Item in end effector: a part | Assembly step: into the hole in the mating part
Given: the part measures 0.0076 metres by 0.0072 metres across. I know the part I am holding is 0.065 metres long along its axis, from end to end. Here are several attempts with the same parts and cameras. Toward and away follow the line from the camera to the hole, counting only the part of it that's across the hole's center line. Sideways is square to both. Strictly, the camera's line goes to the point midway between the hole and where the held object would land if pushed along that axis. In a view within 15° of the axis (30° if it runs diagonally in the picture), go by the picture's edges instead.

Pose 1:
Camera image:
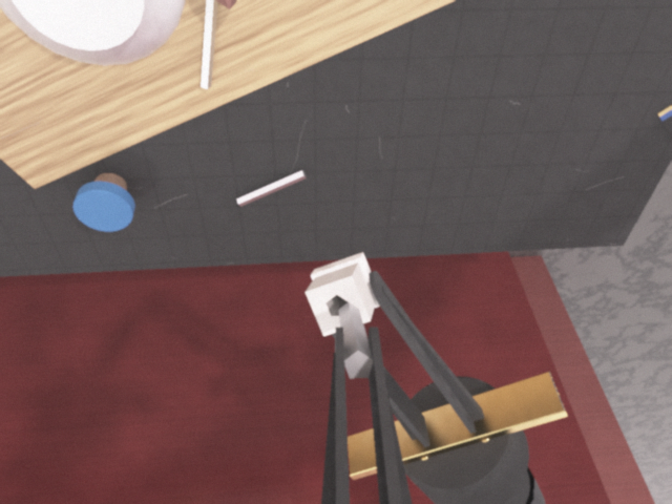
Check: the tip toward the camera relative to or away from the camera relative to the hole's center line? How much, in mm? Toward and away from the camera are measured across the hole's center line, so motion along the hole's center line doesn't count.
0 mm
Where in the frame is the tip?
(349, 312)
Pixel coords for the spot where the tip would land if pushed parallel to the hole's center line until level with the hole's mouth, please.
(349, 311)

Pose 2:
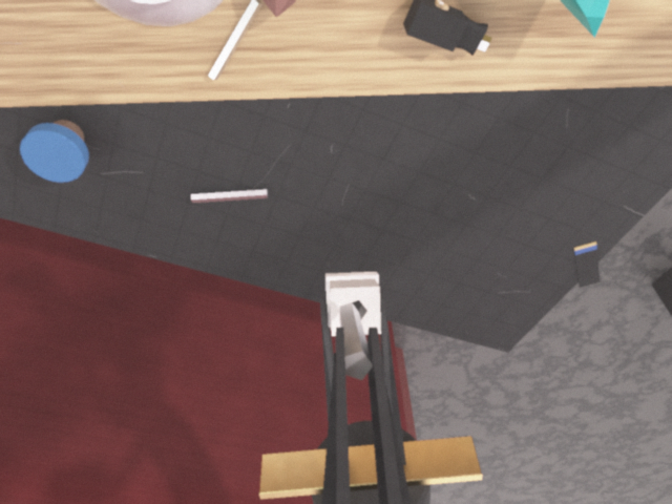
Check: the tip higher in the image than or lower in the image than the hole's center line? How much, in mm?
Higher, 1 mm
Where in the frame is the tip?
(348, 312)
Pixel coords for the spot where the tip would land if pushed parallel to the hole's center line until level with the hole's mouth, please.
(347, 307)

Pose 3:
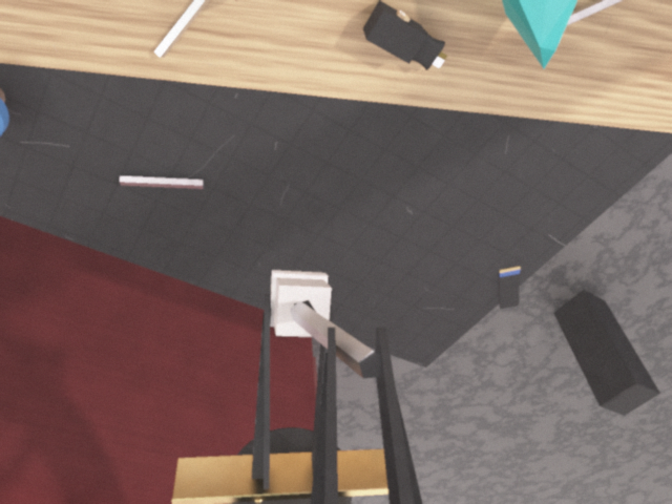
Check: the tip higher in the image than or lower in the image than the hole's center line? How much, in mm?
0 mm
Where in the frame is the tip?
(299, 311)
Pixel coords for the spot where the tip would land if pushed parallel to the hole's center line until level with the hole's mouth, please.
(299, 311)

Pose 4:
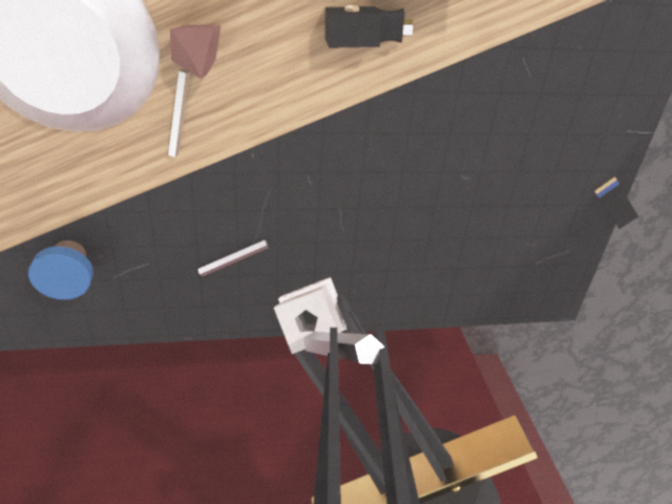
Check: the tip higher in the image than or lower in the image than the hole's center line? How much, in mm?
Lower, 7 mm
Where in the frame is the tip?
(313, 342)
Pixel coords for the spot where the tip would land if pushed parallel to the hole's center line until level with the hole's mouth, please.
(314, 340)
